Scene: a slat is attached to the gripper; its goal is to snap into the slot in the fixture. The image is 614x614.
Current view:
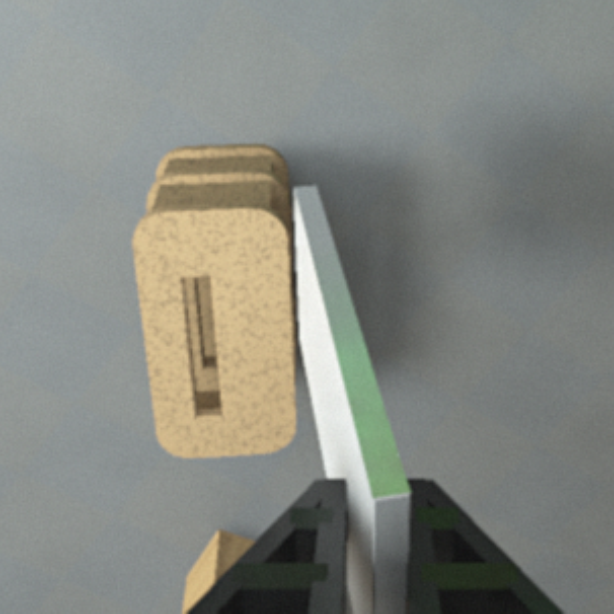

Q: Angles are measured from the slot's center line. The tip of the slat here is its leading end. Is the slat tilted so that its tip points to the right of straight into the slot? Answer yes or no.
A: no
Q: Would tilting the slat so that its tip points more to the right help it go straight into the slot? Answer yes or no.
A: yes
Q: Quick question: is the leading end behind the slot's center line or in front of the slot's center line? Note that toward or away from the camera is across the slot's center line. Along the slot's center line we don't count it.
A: In front
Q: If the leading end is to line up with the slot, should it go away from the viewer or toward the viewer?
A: Away
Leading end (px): (307, 264)
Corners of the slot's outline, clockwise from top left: (182, 278), (210, 277), (222, 416), (196, 417)
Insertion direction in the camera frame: [-0.09, -0.38, 0.92]
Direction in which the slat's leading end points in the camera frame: [-0.20, -0.38, 0.91]
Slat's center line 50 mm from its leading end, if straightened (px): (312, 448)
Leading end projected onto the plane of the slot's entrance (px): (307, 246)
